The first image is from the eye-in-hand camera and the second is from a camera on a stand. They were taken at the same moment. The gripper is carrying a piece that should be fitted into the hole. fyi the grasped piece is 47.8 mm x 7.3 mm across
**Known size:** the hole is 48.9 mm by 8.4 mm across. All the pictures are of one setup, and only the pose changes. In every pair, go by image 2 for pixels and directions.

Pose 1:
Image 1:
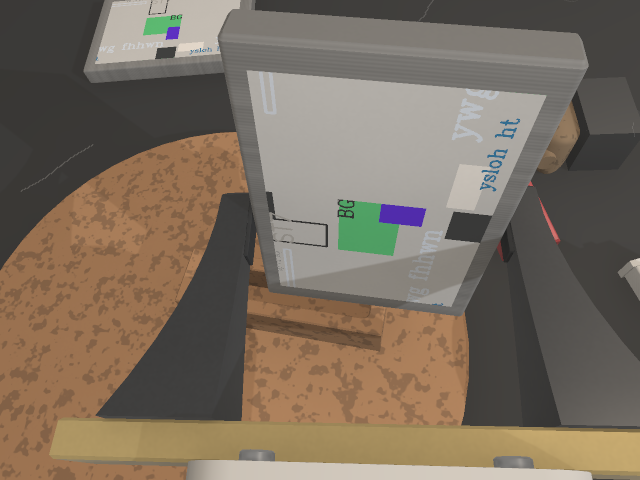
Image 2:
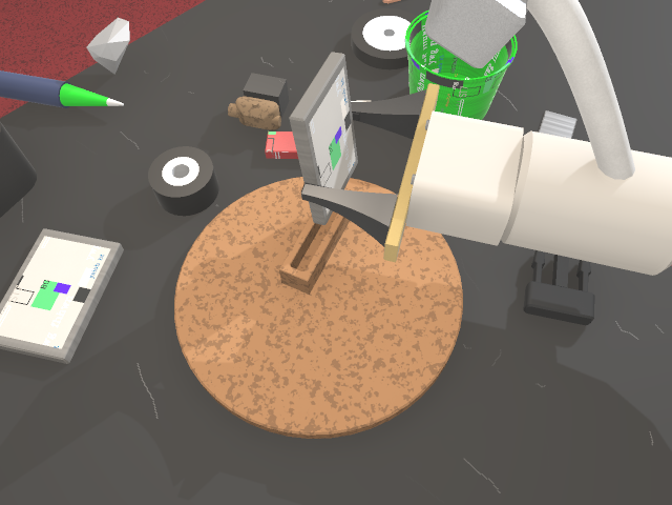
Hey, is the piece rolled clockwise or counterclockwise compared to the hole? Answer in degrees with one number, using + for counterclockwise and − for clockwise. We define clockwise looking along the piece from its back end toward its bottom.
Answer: +3
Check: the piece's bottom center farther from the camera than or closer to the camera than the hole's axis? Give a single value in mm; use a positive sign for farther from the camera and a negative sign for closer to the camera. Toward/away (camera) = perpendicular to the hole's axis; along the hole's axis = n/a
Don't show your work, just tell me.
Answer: +20
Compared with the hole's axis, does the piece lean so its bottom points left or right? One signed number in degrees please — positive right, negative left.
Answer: +5
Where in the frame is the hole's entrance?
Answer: (317, 232)

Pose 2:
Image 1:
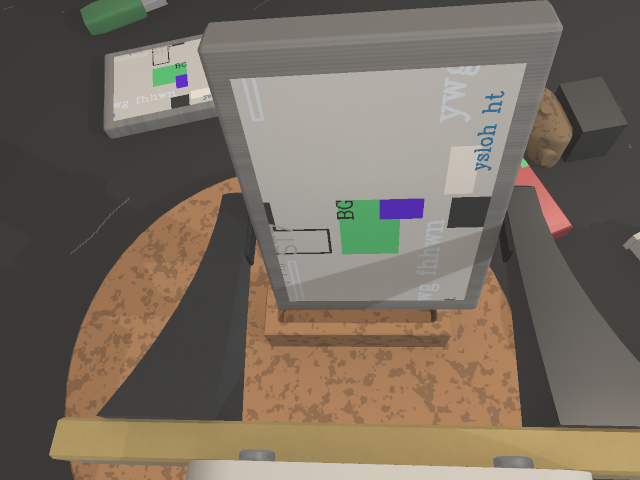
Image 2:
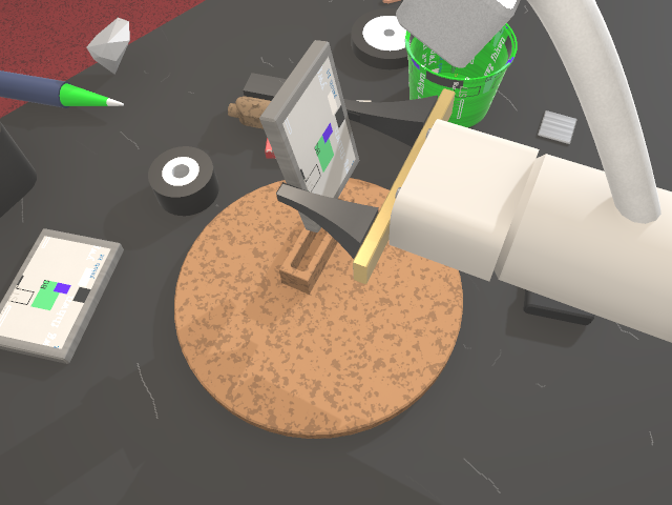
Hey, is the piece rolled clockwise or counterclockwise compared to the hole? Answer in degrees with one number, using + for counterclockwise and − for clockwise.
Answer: 0
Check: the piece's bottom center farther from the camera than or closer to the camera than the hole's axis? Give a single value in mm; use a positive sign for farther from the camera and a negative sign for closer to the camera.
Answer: +1
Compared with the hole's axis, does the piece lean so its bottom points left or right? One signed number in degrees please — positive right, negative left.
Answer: +11
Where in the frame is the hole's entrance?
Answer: (317, 232)

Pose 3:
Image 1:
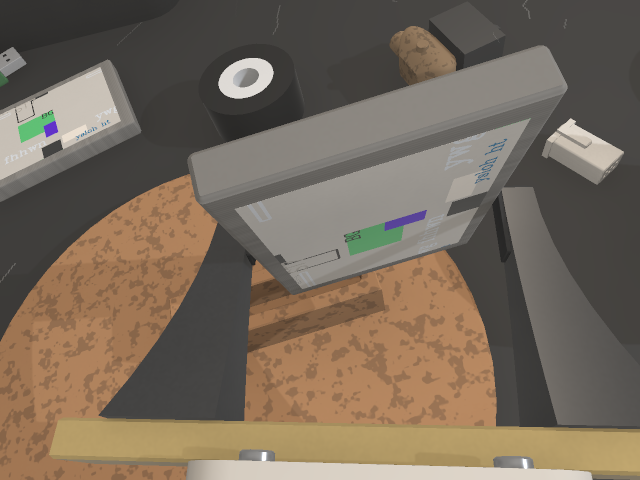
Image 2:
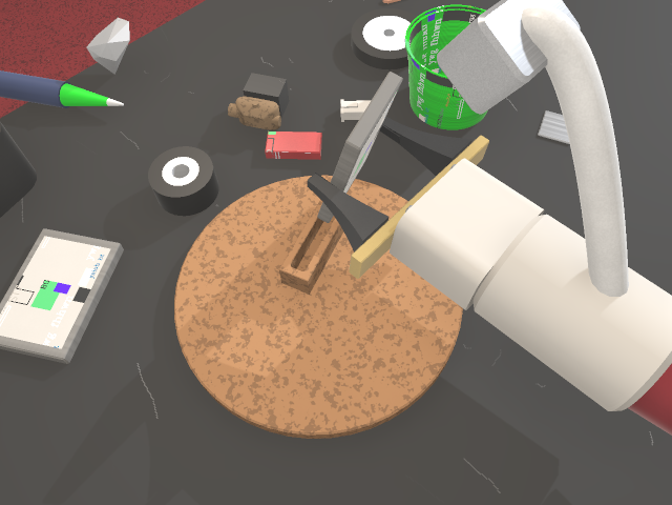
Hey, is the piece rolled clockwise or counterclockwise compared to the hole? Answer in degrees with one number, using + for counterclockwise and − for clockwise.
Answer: -1
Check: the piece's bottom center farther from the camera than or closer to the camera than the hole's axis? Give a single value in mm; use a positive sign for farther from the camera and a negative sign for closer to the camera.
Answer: +26
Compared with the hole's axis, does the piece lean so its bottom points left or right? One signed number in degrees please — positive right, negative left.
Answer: -13
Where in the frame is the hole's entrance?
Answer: (317, 232)
